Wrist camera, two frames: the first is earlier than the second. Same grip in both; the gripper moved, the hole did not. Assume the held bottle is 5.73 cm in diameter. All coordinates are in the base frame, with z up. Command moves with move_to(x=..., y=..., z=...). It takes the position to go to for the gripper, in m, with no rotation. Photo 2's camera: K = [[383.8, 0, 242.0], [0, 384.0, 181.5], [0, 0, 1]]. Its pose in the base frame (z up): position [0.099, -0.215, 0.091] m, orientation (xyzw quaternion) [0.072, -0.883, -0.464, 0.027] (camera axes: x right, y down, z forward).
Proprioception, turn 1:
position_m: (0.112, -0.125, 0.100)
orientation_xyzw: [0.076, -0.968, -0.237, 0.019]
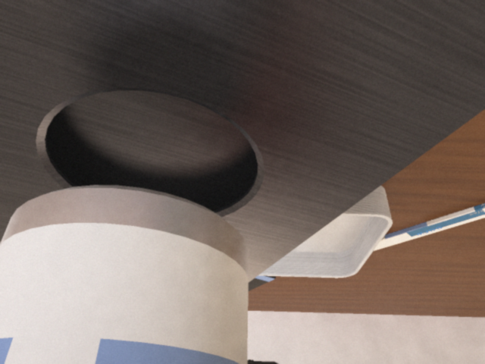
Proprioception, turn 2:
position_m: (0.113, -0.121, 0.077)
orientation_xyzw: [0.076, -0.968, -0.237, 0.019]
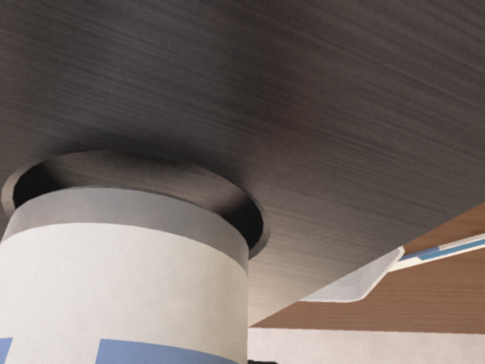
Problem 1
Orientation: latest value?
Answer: [0.076, -0.968, -0.237, 0.019]
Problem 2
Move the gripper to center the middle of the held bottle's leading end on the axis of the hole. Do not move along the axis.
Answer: move_to(x=0.112, y=-0.117, z=0.077)
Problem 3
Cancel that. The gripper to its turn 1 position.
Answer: move_to(x=0.112, y=-0.125, z=0.100)
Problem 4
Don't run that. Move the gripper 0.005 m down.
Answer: move_to(x=0.113, y=-0.121, z=0.072)
